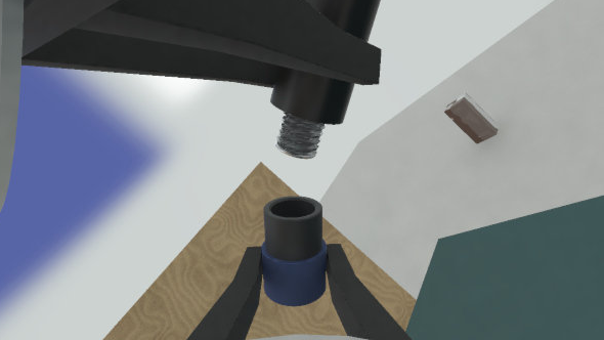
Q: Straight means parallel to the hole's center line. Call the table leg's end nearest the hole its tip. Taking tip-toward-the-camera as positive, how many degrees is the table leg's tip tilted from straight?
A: -5 degrees
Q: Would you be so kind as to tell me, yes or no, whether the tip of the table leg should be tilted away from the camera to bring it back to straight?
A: No
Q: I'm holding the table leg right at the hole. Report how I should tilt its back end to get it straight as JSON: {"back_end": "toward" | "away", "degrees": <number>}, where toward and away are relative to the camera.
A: {"back_end": "away", "degrees": 5}
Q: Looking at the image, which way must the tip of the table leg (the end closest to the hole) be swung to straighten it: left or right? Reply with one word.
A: right
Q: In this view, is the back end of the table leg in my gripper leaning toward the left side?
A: No
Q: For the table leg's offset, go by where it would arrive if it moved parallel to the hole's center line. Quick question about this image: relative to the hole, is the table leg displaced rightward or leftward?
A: It's displaced rightward.
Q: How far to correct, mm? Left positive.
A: 1.3 mm
